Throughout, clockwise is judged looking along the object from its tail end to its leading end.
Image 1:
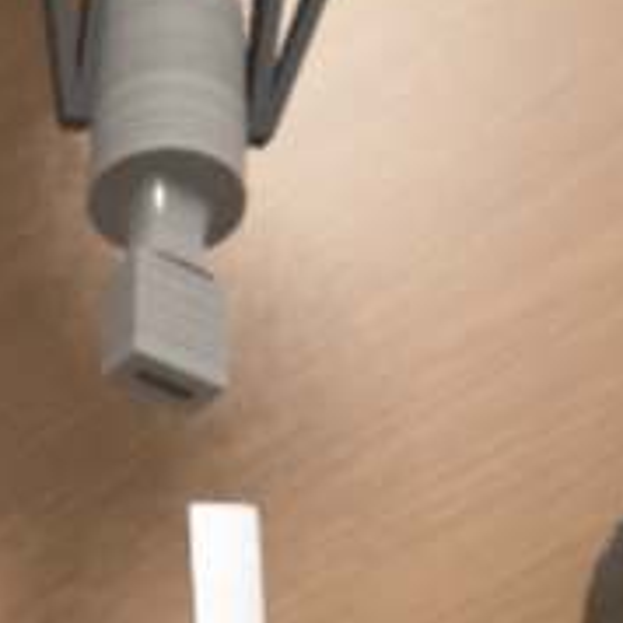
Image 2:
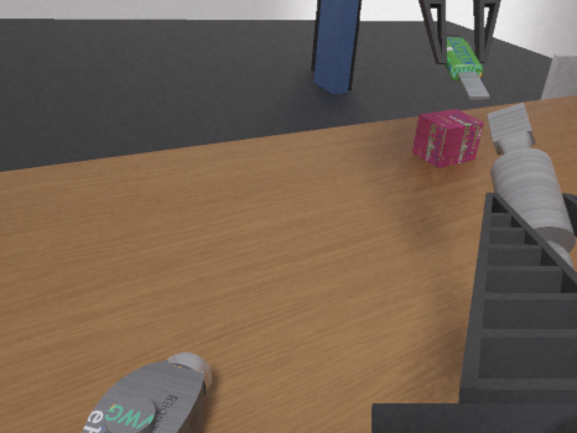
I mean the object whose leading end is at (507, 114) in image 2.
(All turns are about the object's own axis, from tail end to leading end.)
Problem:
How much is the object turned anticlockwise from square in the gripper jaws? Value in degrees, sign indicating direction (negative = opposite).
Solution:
25
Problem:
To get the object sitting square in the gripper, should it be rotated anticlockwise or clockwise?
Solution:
clockwise
